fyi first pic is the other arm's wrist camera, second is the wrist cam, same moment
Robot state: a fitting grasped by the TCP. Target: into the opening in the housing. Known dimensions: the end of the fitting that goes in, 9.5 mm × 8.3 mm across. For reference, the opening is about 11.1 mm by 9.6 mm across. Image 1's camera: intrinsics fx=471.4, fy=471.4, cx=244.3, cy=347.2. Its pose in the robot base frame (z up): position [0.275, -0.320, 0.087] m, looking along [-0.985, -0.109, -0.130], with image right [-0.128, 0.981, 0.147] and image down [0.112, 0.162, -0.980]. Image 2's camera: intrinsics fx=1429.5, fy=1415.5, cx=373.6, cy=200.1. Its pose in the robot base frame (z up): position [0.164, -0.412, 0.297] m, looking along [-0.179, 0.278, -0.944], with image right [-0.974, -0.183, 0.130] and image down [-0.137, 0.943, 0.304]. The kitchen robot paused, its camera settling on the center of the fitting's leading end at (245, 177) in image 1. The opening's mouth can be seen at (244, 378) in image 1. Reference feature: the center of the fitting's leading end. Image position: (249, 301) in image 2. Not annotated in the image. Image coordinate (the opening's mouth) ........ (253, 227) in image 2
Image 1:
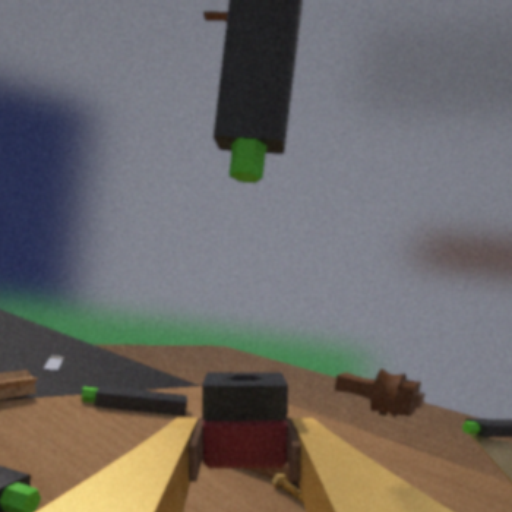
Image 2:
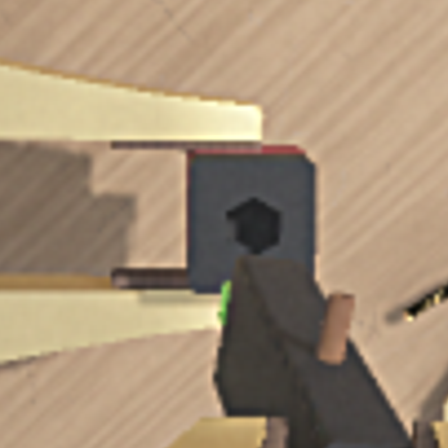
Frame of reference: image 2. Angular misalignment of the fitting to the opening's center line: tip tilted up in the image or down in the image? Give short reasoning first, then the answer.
Tip at (249, 301)
30 mm back along its center line: (289, 389)
If it were straight, that would be at (268, 360)
The difference has a component of 30.2 px down in the image
At about 8.22 px/mm, that's 30.2 / 8.22 = 3.7 mm
Its back end leans asin(3.7 / 30) = 7° that way, so its tip points up in the image
Final answer: Up
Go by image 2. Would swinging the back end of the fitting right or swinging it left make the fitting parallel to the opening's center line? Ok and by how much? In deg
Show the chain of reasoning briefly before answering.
Tip at (249, 301)
30 mm back along its center line: (289, 389)
If it were straight, that would be at (268, 360)
The difference has a component of 21.2 px right
At about 8.58 px/mm, that's 21.2 / 8.58 = 2.5 mm
Its back end leans asin(2.5 / 30) = 5° that way, so its tip points left
Final answer: Left, 5 deg
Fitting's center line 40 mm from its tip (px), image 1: (263, 29)
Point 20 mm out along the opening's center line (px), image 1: (244, 310)
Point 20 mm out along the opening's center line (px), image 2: (262, 249)
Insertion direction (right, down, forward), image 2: [-0.16, -0.16, 0.97]
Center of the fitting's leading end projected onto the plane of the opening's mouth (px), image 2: (226, 228)
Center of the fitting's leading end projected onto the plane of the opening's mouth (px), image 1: (245, 381)
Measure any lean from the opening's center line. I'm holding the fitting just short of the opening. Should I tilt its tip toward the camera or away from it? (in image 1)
Away from the camera.
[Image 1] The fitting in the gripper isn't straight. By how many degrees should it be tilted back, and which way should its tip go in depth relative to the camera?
5°, tip away from the camera
